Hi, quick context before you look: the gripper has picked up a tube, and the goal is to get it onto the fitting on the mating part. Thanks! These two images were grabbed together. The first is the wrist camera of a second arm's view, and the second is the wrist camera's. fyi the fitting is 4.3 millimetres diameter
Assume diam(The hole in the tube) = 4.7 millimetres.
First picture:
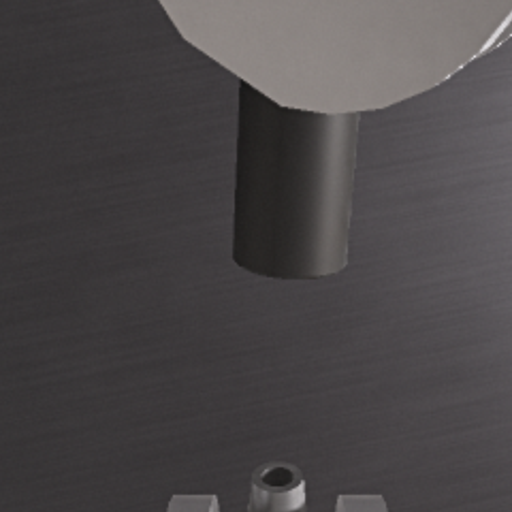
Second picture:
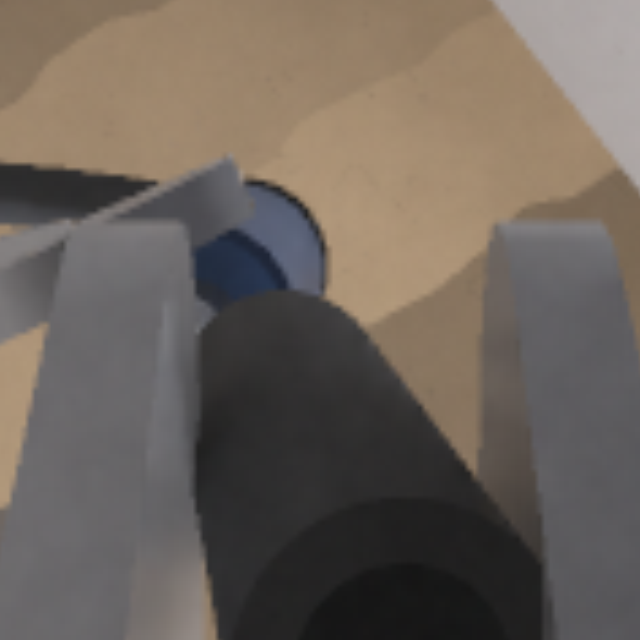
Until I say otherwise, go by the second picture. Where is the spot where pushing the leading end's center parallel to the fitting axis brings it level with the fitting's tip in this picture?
[304, 345]
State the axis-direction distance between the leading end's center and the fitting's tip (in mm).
11.8 mm
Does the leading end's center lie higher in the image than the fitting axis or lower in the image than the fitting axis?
Higher
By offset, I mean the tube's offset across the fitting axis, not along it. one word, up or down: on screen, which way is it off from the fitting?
up
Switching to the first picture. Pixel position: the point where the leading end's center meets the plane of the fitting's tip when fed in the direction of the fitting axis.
[288, 414]
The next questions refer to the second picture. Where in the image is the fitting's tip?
[133, 402]
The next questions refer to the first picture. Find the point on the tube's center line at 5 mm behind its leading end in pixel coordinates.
[294, 187]
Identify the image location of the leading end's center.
[289, 263]
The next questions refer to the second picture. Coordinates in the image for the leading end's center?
[281, 394]
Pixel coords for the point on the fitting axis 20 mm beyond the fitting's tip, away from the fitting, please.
[49, 507]
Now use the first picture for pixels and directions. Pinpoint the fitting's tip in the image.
[277, 476]
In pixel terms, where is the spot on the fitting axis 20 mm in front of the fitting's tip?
[277, 180]
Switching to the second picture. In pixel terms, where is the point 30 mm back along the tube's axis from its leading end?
[372, 604]
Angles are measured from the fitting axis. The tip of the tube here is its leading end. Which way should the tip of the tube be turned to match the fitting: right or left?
Right
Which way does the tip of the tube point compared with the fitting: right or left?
Left
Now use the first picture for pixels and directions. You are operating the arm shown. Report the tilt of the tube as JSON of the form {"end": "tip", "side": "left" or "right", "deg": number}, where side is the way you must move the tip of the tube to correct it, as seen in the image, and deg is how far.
{"end": "tip", "side": "right", "deg": 3}
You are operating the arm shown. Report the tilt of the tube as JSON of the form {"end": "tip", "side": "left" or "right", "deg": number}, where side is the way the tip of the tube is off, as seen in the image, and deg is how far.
{"end": "tip", "side": "left", "deg": 3}
